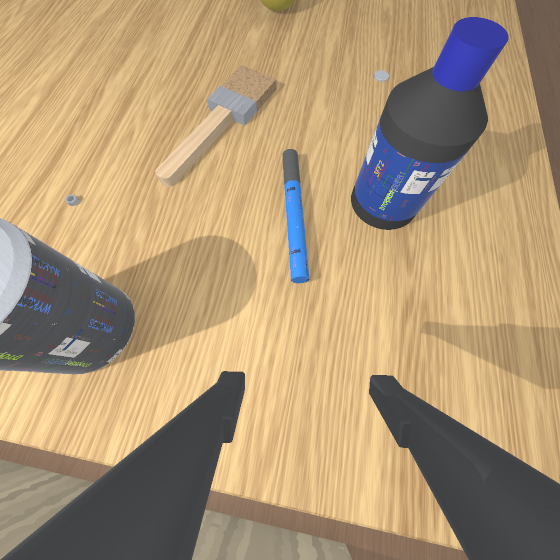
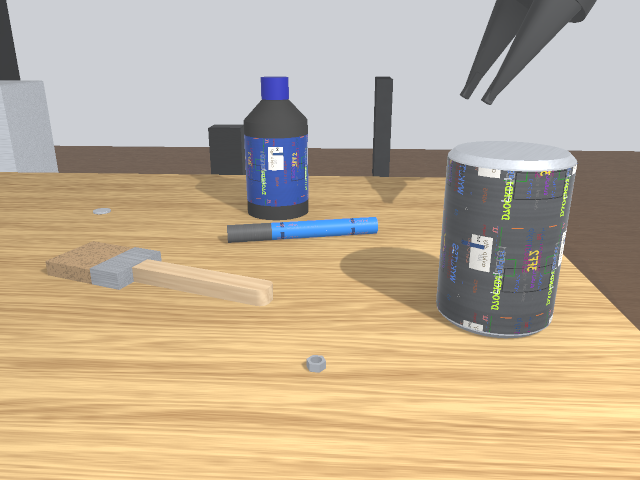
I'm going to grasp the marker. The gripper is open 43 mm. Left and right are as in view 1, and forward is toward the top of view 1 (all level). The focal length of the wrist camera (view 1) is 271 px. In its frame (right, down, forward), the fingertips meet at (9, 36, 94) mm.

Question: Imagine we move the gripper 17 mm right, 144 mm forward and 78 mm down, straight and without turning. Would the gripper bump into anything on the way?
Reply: No.

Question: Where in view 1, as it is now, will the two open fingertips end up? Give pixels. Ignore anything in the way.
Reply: (285, 192) and (338, 193)

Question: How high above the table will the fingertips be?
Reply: 46 mm

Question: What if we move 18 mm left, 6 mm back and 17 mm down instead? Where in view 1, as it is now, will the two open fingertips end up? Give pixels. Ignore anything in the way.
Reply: (203, 398) and (311, 401)

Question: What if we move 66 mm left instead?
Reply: (54, 381) and (178, 384)

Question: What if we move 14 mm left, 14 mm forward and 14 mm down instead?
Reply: (216, 345) and (320, 347)

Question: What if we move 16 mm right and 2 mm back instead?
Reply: (290, 388) and (415, 391)
